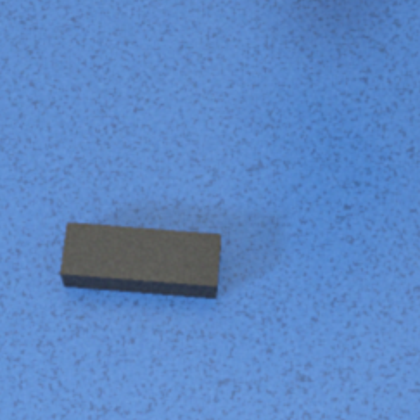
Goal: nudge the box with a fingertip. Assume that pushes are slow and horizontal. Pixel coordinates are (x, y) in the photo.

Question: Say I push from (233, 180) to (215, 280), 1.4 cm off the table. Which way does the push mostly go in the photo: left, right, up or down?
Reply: down

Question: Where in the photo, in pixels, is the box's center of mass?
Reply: (142, 260)

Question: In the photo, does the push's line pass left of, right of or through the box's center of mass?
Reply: Right of it

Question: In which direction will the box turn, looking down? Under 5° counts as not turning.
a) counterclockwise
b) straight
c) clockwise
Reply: c
